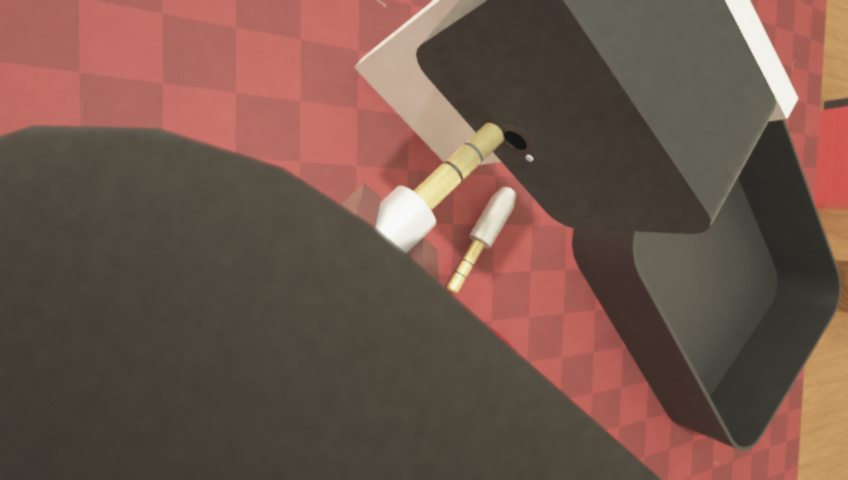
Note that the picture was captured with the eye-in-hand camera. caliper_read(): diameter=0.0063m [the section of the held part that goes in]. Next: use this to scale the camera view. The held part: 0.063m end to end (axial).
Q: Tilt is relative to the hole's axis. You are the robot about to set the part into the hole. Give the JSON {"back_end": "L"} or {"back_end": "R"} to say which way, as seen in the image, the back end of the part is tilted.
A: {"back_end": "L"}
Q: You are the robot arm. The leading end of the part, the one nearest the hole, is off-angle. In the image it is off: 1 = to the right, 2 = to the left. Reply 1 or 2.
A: 1
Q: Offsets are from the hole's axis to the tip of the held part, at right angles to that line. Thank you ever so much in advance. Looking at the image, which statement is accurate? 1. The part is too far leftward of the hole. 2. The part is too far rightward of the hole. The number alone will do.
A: 1
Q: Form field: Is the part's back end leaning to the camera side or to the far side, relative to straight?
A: The back end leans 3° to the camera side.
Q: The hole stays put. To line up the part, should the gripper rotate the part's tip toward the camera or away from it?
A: Rotate the tip 3° toward the camera.
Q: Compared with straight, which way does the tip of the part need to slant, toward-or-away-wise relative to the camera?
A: Toward the camera
